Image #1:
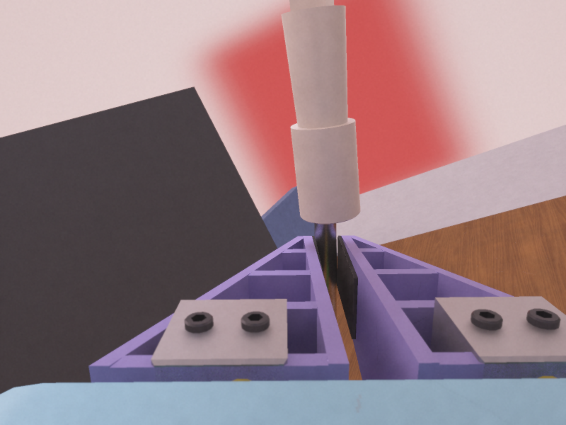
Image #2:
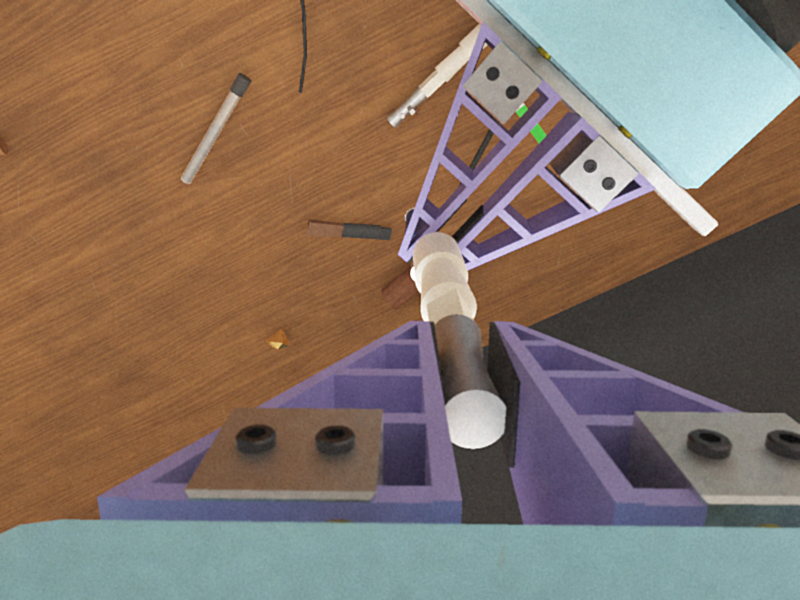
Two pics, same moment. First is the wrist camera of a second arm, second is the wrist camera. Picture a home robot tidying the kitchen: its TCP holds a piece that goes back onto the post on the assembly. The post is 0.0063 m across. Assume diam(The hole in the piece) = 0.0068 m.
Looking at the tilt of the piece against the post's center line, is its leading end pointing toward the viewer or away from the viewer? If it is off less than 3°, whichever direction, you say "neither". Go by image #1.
neither
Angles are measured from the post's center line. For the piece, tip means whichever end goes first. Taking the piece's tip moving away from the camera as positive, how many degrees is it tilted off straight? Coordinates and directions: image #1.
-2.2°
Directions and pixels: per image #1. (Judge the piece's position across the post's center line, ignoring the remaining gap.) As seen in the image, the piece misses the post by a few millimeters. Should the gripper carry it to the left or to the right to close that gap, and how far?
To the left, 1.3 mm
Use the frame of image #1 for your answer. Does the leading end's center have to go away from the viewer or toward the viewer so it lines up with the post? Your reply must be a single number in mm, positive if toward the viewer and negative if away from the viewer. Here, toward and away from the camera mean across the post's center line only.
-8.4
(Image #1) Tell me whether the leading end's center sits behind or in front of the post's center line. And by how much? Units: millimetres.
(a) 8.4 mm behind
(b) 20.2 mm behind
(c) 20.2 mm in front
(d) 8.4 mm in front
d
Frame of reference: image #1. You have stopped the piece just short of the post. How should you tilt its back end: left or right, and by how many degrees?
Right, 3.8°
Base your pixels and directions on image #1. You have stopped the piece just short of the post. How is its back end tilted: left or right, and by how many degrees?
Left, 3.8°
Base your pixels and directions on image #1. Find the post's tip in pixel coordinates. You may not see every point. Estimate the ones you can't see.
[325, 208]
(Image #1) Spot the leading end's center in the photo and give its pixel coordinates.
[330, 213]
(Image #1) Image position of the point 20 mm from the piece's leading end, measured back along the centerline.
[323, 136]
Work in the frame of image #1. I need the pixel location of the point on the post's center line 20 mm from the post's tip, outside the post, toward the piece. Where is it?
[323, 138]
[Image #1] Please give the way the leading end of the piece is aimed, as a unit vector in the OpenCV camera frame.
[0.12, 0.93, 0.34]
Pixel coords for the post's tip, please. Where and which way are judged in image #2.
[420, 273]
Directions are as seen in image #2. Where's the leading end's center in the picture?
[436, 254]
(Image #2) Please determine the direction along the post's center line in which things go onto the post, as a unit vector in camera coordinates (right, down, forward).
[0.01, -0.28, 0.96]
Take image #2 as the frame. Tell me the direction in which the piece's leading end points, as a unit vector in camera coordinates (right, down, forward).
[-0.01, -0.35, 0.94]
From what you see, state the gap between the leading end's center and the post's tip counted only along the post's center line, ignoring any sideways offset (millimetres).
2.2
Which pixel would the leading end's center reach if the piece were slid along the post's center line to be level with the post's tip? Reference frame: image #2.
[436, 253]
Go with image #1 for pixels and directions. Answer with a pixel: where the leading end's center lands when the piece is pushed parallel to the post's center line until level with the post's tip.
[330, 220]
